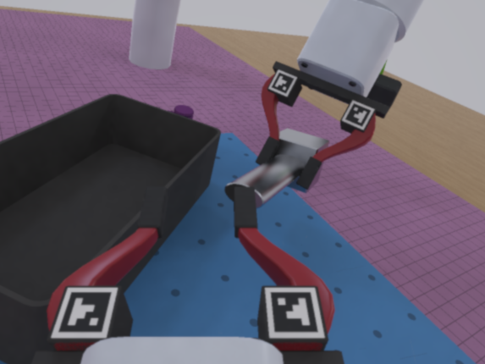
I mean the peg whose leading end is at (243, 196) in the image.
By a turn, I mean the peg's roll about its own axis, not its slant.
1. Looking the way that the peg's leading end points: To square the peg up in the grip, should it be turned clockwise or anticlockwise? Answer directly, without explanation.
Anticlockwise
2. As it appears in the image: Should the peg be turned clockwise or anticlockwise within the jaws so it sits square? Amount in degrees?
Clockwise, 9 deg
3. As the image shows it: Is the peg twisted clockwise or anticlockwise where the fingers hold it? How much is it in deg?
Anticlockwise, 9 deg
